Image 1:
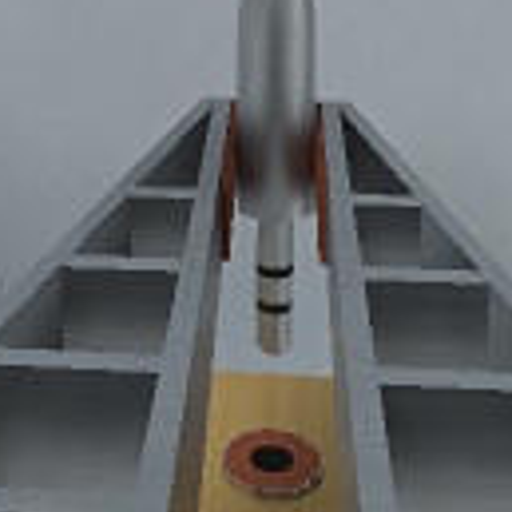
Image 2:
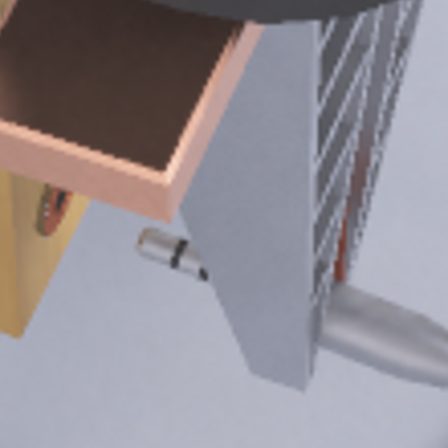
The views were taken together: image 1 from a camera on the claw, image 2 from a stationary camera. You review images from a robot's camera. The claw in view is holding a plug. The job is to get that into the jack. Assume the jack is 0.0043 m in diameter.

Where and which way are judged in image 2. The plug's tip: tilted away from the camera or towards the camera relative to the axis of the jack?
Towards
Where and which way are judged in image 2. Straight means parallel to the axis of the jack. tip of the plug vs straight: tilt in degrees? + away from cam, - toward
-3°
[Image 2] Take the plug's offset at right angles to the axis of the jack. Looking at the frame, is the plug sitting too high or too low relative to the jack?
Too low
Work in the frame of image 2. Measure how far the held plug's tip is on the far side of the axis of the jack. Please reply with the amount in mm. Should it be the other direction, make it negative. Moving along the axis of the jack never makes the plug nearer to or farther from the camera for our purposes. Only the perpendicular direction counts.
2.4
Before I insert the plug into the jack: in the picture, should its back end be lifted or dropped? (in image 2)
Lifted
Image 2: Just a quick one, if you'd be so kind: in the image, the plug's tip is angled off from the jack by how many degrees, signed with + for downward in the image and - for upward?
-2°
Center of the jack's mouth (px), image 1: (272, 459)
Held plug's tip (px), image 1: (274, 349)
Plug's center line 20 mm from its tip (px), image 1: (275, 146)
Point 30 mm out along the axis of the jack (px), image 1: (272, 157)
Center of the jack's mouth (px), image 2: (61, 196)
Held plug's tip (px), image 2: (140, 238)
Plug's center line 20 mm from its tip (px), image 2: (307, 305)
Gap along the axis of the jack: 9.6 mm
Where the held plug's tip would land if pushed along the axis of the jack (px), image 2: (61, 210)
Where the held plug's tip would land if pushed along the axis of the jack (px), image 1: (273, 441)
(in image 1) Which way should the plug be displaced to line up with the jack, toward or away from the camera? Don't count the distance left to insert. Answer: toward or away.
toward
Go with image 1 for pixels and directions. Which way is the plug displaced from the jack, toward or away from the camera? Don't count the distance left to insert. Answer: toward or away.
away
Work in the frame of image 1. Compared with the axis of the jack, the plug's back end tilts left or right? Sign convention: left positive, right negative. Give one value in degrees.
0
